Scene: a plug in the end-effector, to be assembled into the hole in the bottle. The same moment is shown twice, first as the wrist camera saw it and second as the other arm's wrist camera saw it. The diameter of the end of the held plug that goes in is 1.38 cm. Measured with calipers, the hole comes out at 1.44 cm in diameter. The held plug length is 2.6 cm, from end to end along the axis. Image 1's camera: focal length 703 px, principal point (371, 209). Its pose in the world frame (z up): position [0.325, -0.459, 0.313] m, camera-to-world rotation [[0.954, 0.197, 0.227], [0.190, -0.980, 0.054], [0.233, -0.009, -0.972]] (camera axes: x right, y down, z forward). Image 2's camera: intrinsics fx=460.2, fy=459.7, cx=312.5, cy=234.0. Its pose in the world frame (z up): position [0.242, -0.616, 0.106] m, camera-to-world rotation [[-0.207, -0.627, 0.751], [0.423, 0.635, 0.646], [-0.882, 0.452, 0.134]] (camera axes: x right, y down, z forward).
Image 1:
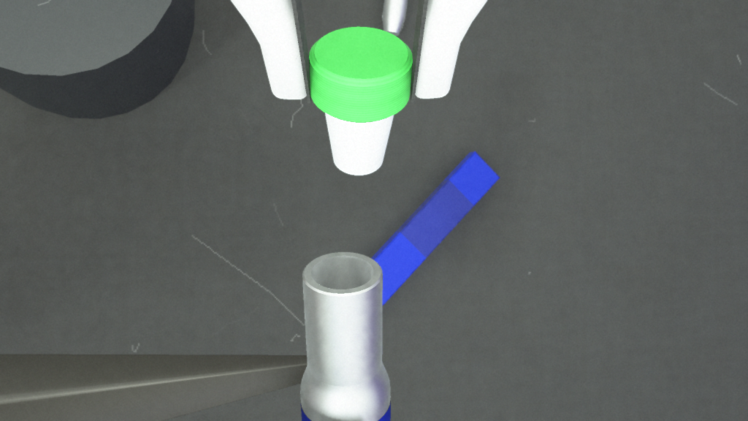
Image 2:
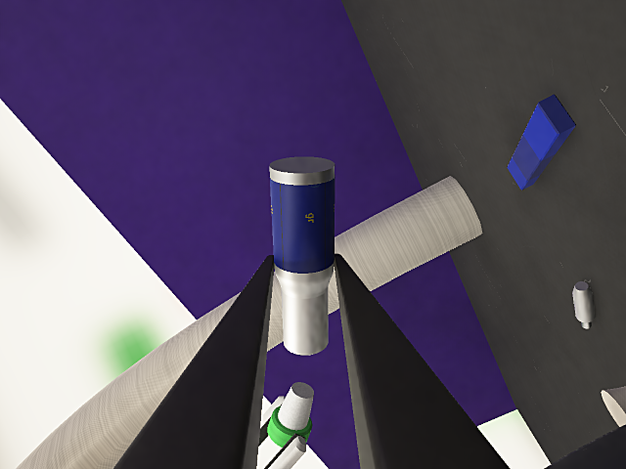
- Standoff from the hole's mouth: 28.6 mm
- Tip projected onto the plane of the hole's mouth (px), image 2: (301, 336)
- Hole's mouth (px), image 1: (342, 271)
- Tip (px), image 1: (358, 158)
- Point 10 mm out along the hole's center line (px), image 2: (306, 361)

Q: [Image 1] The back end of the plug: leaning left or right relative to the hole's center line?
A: Right

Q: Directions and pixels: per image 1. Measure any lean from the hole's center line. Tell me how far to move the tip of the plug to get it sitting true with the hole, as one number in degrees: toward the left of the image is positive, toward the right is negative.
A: -2°

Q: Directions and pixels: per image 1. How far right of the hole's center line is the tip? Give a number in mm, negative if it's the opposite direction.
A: 3.9

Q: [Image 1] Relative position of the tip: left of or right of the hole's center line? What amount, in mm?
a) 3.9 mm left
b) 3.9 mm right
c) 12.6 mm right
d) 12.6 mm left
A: b
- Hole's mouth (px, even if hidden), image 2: (305, 341)

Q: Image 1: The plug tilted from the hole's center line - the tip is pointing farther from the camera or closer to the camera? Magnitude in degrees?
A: 18° farther

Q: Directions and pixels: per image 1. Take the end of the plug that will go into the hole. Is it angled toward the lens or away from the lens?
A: Away from the lens

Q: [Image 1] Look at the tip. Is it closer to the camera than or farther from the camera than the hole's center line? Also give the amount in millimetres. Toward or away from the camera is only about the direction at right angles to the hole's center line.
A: 0.8 mm closer

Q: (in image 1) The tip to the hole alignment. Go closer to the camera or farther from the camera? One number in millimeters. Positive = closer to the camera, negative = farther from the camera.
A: -0.8
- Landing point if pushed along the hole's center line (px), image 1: (359, 273)
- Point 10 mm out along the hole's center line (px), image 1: (341, 234)
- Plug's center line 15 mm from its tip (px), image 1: (359, 100)
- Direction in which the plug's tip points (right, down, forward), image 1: [-0.04, 0.70, 0.71]
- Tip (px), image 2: (302, 390)

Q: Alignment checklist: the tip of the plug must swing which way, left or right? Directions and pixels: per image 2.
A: left

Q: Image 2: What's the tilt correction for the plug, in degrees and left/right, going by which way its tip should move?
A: 18° left
